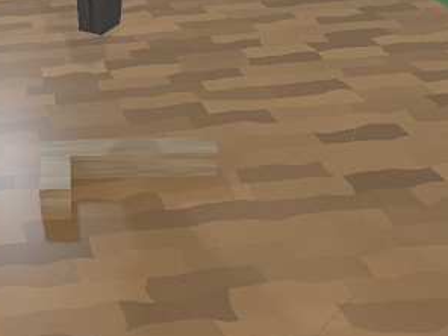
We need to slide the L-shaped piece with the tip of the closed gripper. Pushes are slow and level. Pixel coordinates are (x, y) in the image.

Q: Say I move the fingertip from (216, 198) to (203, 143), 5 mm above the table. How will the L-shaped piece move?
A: It slides, and turns counterclockwise by about 25° (seen from above).
